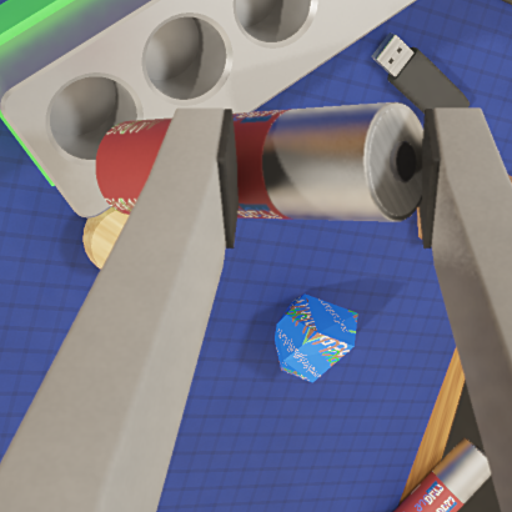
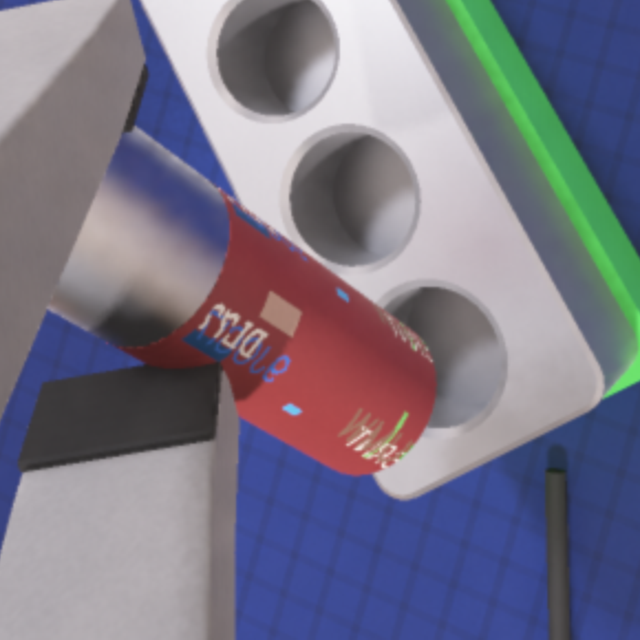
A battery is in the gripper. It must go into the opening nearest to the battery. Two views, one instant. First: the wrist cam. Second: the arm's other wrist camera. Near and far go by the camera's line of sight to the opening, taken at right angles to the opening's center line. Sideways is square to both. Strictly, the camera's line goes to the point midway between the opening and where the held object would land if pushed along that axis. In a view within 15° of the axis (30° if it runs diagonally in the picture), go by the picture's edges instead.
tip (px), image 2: (369, 396)

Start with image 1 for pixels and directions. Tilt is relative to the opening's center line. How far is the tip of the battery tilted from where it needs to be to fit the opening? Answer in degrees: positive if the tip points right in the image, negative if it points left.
-28°

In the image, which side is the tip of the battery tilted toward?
Left
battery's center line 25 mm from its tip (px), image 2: (265, 329)

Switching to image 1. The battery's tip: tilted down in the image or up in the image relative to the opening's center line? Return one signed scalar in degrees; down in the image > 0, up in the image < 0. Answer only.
13

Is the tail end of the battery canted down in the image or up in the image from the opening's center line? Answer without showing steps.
up
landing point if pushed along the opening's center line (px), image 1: (95, 124)
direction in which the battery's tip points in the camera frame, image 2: [0.55, 0.53, 0.64]

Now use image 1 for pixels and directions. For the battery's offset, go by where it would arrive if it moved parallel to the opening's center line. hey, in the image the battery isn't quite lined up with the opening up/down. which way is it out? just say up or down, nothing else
down

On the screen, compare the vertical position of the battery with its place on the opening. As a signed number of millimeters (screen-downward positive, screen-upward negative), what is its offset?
+1.1 mm
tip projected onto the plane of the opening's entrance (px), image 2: (437, 358)
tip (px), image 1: (132, 167)
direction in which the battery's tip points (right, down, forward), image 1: [-0.80, 0.02, 0.60]
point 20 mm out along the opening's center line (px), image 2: (393, 378)
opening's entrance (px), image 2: (431, 358)
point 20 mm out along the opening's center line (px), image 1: (115, 144)
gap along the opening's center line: 34.0 mm
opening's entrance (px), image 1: (95, 120)

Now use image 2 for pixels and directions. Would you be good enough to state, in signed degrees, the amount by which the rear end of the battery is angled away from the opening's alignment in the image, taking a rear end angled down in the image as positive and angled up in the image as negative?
-31°

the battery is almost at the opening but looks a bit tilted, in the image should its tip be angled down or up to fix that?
its tip should be angled up.
